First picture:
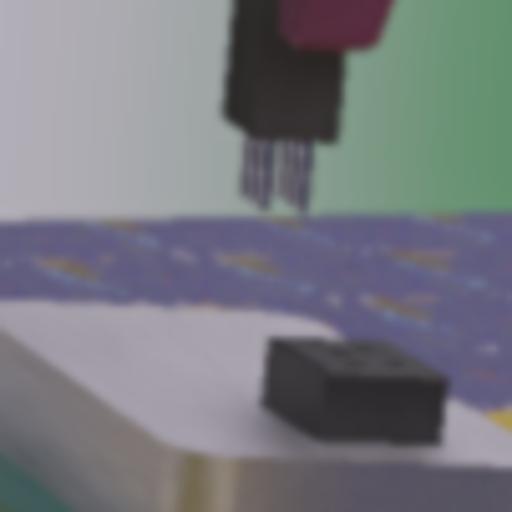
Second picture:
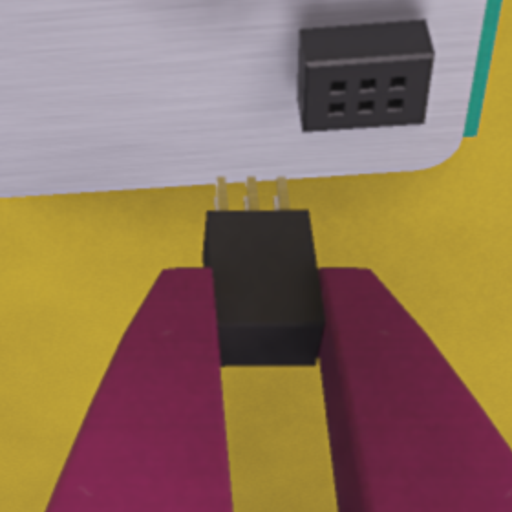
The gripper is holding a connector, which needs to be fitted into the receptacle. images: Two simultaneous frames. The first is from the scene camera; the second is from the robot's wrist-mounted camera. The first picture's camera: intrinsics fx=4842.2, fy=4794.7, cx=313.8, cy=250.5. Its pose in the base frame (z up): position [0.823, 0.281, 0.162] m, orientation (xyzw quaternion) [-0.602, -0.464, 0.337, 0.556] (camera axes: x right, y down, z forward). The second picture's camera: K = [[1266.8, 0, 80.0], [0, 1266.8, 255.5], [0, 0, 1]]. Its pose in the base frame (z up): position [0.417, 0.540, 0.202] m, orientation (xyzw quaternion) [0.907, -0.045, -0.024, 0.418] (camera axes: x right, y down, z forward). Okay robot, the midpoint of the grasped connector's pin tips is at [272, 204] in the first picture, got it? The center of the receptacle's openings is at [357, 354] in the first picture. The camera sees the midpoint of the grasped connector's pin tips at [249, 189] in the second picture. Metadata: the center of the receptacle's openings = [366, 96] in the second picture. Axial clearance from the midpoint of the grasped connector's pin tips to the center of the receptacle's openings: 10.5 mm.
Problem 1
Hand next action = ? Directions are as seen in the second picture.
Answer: Roll the connector 5.0° anticlockwise, as seen from its rear end. Shift the connector 15.2 mm to the right and 1.6 mm nearer to the camera. Then push it straight in.

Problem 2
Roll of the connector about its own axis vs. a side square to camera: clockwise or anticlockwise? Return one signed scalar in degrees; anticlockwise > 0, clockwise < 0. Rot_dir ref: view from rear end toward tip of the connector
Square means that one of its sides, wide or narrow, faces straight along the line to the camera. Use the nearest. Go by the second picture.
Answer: -9.4

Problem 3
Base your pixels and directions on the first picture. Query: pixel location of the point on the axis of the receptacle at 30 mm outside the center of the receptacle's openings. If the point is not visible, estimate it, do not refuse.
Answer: [396, 14]

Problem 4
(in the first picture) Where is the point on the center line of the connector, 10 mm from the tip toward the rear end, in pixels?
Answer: [282, 93]

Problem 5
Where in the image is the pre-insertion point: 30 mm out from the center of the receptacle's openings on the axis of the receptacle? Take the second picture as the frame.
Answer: [407, 291]

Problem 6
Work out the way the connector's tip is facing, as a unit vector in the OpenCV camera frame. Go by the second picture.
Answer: [0.00, -0.77, 0.63]

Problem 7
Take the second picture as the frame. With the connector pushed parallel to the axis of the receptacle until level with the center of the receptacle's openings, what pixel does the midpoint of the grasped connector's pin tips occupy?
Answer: [242, 127]

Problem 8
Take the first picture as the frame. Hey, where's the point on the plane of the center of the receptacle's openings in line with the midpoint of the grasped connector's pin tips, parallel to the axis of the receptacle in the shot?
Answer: [259, 318]
